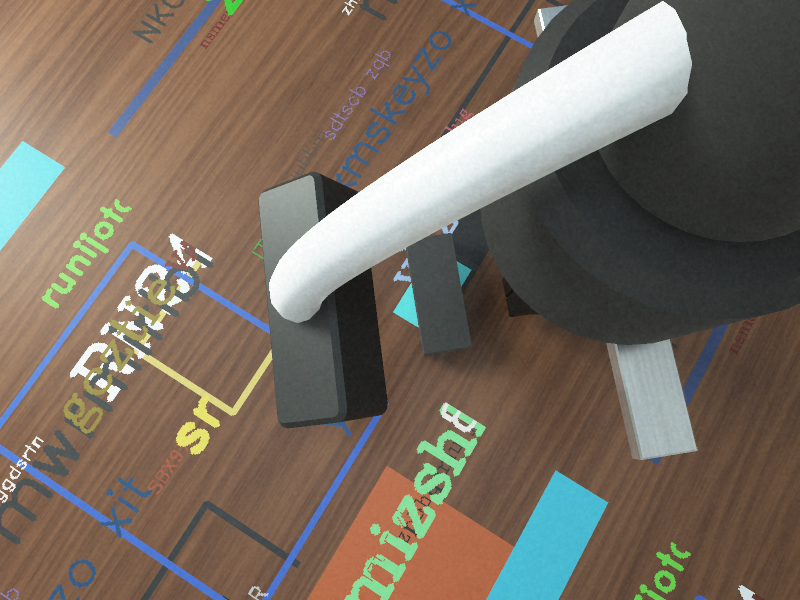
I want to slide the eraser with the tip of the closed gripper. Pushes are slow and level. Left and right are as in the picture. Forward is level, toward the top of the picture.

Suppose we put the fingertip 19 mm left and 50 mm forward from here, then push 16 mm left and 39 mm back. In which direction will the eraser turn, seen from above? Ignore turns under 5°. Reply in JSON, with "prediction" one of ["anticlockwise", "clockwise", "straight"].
{"prediction": "anticlockwise"}
